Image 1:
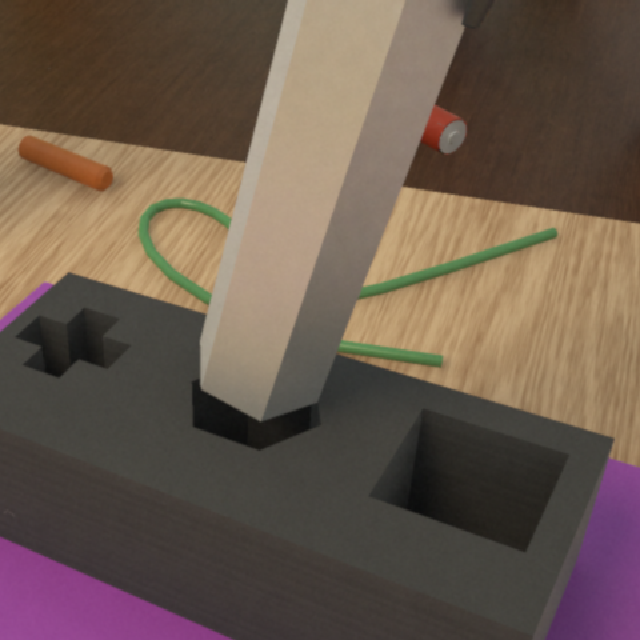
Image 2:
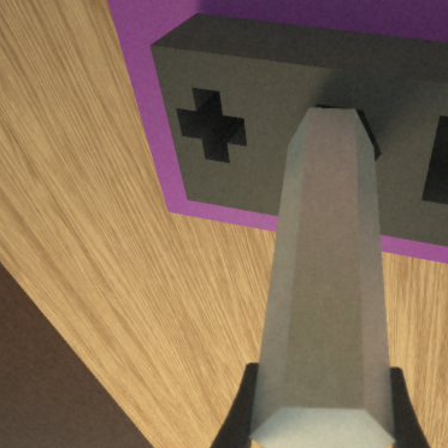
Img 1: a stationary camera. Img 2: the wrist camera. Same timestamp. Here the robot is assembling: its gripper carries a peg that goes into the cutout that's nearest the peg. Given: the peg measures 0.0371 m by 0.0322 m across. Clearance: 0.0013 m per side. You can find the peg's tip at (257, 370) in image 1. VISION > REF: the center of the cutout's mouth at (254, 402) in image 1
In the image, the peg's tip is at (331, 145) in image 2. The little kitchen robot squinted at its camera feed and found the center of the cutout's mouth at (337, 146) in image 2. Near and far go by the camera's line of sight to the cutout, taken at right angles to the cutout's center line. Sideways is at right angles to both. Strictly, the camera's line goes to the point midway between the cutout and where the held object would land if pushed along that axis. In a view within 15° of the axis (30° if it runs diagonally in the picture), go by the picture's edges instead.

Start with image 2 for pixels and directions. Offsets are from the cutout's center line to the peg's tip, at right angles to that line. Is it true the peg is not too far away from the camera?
Yes
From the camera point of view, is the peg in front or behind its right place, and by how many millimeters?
In front, 3.3 mm
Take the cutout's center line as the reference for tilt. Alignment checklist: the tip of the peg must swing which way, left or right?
right
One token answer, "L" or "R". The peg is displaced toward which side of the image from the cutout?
L
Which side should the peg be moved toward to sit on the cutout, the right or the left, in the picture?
right
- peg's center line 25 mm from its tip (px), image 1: (278, 305)
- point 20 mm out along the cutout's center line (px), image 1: (256, 344)
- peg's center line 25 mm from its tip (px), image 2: (330, 179)
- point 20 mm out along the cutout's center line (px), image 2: (326, 169)
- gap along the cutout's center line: 7.9 mm
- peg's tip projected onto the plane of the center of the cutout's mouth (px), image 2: (335, 137)
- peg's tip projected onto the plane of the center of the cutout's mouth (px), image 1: (256, 392)
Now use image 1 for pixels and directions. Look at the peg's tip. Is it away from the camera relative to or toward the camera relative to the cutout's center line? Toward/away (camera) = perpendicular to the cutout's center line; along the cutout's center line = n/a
away
